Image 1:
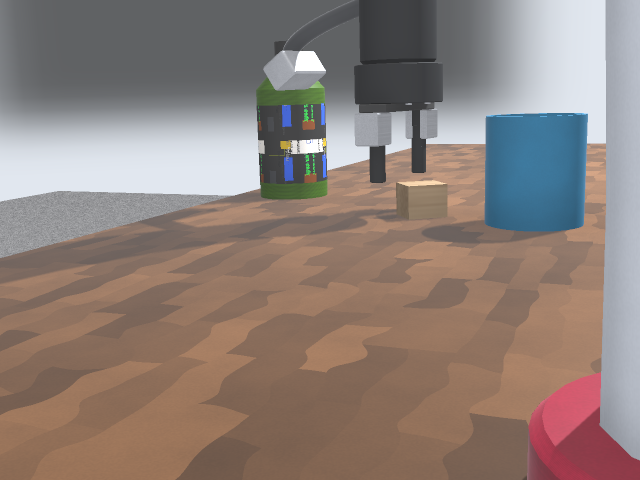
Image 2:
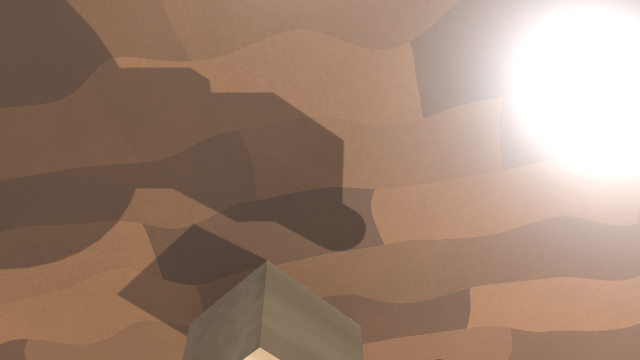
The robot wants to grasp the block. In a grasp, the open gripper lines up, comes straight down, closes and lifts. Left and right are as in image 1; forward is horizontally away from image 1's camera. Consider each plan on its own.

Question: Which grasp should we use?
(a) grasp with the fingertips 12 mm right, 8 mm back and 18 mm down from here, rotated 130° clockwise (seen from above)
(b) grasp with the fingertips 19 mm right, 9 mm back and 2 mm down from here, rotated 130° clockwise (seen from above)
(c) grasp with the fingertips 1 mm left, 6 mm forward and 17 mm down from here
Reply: (a)

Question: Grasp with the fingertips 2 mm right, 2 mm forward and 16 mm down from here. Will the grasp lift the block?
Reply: No.

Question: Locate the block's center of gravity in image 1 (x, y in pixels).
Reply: (421, 199)

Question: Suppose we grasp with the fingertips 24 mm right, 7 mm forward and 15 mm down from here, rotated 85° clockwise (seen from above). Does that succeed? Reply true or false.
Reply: false

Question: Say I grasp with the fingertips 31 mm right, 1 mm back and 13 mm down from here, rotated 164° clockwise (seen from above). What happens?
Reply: It slips out as the fingers close.

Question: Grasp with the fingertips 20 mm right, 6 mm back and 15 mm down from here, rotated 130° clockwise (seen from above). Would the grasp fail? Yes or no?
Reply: No

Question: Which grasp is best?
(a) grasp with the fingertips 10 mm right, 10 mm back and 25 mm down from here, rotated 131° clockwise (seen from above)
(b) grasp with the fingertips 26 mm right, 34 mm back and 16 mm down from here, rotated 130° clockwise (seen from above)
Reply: (a)

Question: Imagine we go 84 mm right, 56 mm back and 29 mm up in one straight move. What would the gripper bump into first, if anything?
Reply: The mug

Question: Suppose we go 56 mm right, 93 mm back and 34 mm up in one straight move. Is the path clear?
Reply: No.

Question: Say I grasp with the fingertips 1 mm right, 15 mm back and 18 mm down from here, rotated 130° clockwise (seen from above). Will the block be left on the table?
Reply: No

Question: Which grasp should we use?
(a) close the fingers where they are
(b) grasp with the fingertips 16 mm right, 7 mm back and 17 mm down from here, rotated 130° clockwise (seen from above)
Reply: (b)

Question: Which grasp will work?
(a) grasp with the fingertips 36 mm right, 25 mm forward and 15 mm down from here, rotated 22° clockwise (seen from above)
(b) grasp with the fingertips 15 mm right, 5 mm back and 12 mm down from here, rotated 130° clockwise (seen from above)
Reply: (b)
